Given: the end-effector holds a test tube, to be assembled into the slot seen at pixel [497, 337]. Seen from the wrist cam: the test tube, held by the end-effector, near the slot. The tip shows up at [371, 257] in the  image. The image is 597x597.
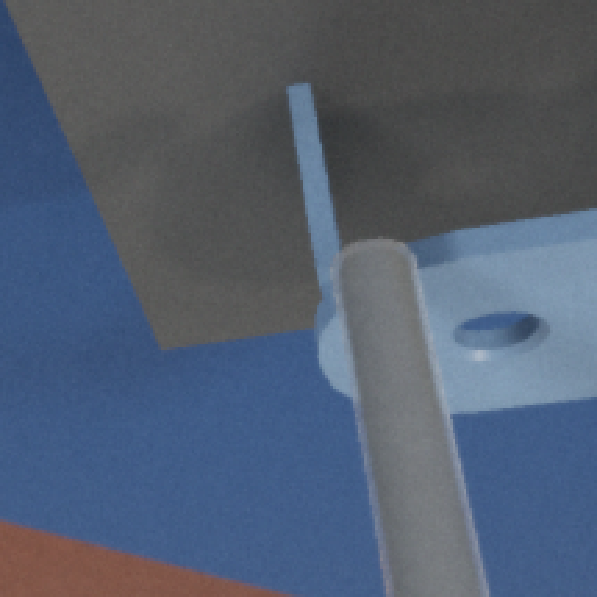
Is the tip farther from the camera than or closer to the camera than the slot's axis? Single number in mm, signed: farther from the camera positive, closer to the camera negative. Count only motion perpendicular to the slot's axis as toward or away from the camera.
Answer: -26.4
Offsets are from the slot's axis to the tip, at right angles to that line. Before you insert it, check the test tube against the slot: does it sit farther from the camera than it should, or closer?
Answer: Closer
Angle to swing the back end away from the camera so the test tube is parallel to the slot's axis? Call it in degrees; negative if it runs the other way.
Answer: -2.2
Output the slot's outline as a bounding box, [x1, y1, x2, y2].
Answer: [454, 316, 540, 357]
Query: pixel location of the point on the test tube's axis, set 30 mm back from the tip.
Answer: [424, 527]
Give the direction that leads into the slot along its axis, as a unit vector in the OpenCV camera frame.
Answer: [-0.01, -0.78, 0.63]
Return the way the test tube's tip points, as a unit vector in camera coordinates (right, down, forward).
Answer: [-0.02, -0.80, 0.60]
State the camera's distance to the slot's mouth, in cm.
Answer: 16.9 cm
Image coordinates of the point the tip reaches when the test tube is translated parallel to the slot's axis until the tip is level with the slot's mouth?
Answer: [368, 245]
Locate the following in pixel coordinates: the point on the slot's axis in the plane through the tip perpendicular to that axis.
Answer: [500, 348]
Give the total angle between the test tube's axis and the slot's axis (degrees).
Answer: 2.2°
